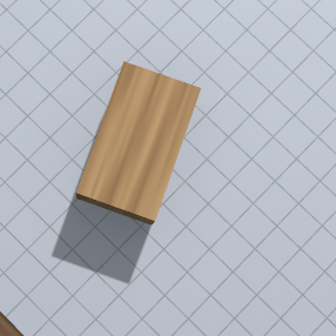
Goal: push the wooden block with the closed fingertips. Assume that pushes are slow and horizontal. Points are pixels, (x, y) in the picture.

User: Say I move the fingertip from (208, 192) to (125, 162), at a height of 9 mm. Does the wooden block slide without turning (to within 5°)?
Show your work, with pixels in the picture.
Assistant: In the picture, it goes mostly left.
The center of mass is at (137, 143).
The push's line passes below the center of mass.
Pushing left, below the center of mass, turns it clockwise.
Answer: No
